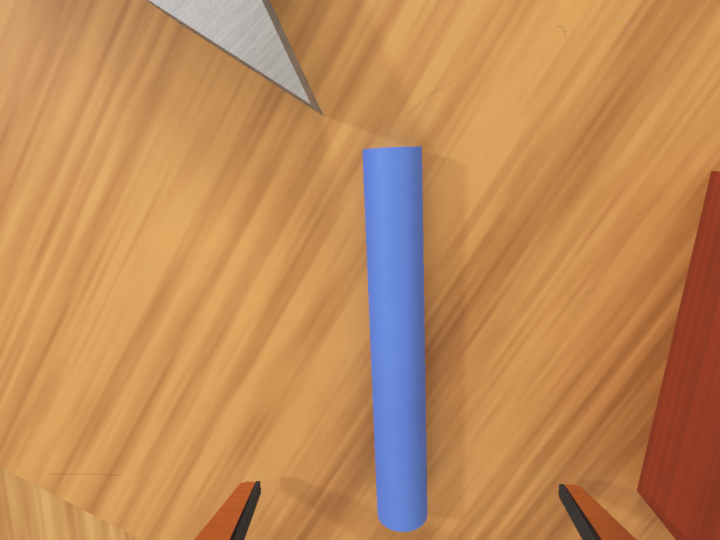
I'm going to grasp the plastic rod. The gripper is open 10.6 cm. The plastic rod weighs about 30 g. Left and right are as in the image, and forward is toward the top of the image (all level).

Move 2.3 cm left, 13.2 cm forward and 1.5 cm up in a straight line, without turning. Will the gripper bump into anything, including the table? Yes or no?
No
